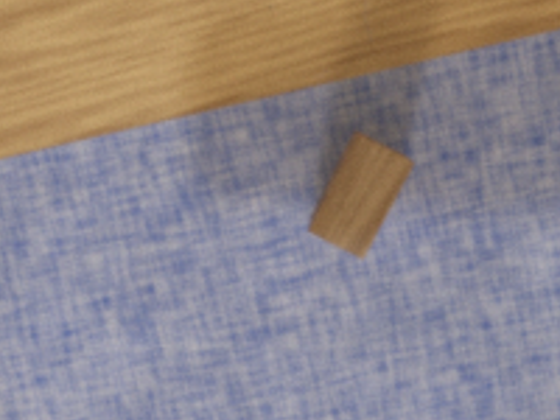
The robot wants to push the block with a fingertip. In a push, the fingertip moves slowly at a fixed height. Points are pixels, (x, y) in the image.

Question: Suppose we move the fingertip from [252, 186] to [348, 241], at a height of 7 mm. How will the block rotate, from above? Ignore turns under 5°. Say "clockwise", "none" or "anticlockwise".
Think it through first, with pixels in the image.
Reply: In the image, it goes mostly right.
The center of mass is at [359, 192].
The push's line passes below the center of mass.
Pushing right, below the center of mass, turns it counterclockwise.
Answer: anticlockwise
